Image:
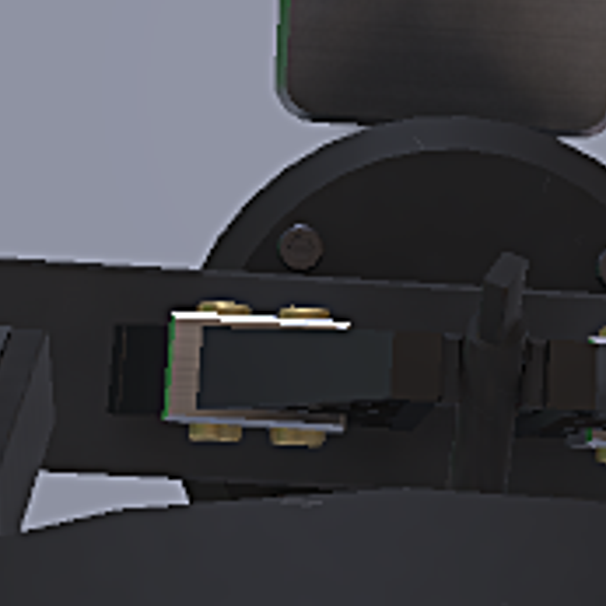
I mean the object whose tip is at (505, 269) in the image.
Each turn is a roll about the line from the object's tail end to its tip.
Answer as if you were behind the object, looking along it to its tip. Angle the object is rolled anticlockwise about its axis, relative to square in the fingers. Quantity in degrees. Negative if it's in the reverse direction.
+27

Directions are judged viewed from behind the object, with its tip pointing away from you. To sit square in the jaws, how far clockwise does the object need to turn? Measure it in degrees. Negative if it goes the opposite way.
+27
